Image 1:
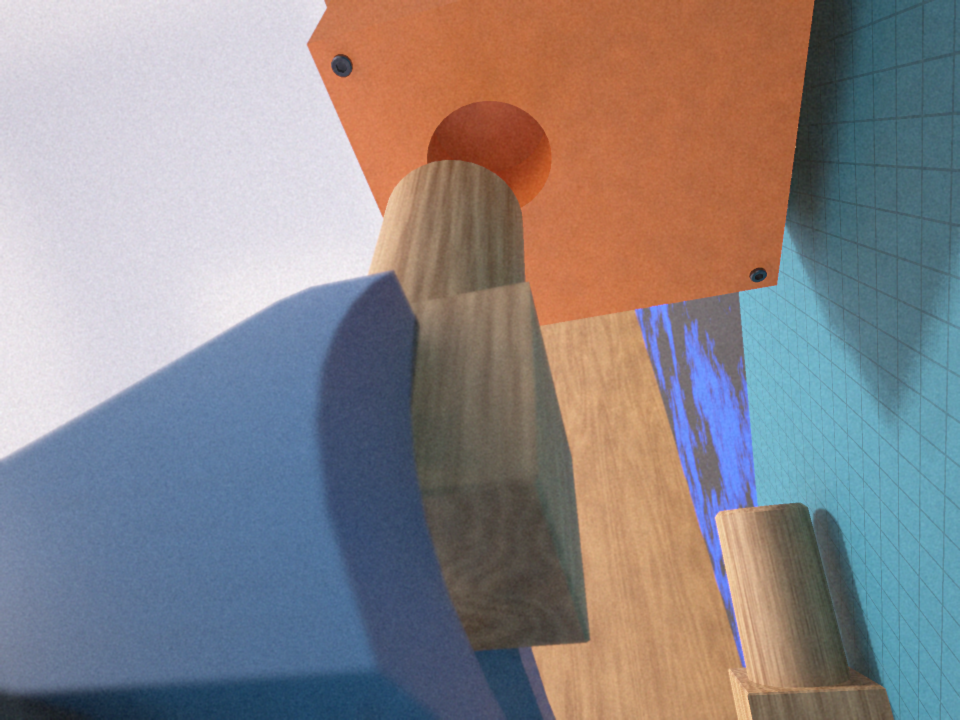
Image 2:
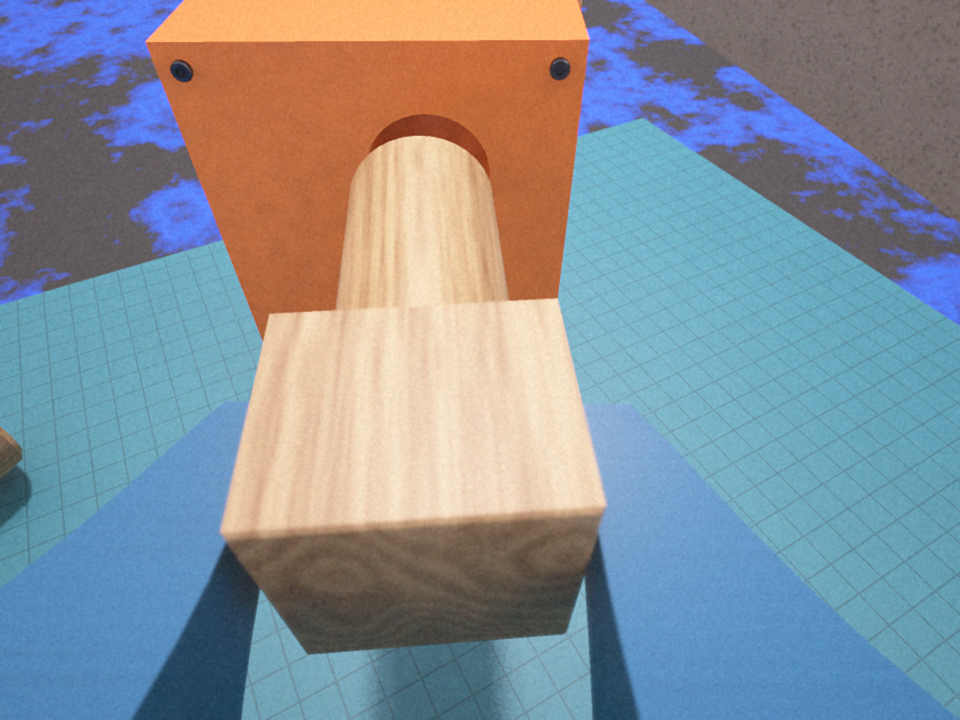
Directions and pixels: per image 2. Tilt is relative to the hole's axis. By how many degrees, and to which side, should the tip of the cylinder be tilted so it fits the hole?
4° to the right

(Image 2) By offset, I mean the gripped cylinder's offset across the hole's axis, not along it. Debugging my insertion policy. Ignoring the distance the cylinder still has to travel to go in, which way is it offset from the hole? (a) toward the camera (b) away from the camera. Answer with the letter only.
a

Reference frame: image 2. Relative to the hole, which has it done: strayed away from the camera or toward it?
toward

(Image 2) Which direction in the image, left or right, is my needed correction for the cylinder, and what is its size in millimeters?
Right, 0.9 mm
